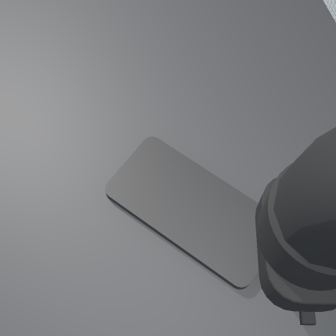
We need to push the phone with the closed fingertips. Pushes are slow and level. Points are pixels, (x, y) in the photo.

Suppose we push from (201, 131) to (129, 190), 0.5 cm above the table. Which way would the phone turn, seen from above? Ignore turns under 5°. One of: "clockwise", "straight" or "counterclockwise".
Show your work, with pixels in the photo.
In the photo, it goes mostly left.
The center of mass is at (193, 208).
The push's line passes above the center of mass.
Pushing left, above the center of mass, turns it counterclockwise.
Answer: counterclockwise
